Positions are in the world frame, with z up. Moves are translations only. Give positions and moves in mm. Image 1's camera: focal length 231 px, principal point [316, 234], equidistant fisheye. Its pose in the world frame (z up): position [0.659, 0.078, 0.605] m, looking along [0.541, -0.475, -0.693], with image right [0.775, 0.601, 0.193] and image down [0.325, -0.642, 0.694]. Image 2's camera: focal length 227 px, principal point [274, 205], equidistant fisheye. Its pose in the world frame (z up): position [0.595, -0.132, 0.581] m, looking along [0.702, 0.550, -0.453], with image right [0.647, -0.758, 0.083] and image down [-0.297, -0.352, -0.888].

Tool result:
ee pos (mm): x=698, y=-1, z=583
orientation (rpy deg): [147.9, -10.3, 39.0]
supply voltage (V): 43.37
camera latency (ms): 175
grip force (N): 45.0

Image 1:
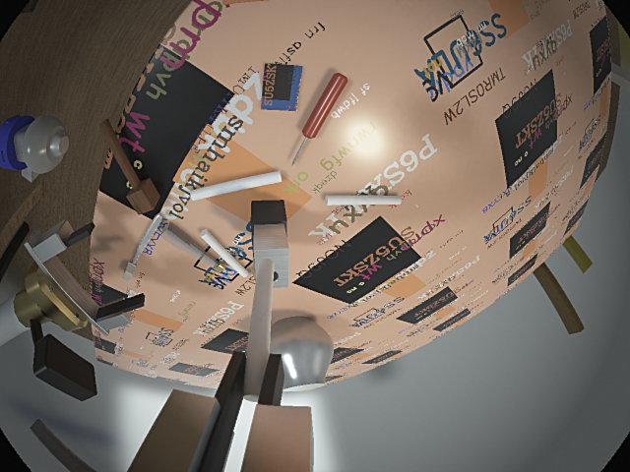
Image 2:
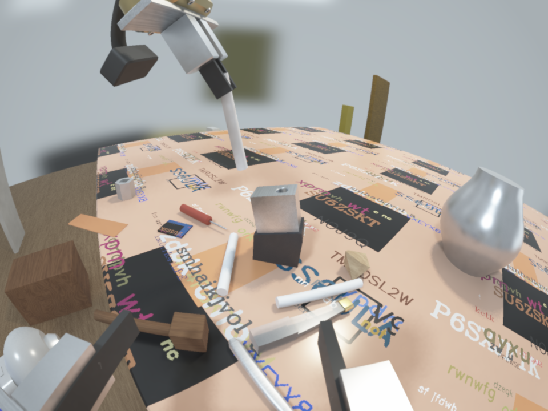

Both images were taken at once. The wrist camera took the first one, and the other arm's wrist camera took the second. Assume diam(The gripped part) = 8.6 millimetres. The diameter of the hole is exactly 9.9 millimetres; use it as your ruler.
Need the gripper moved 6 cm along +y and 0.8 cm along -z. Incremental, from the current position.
x=0, y=60, z=-8
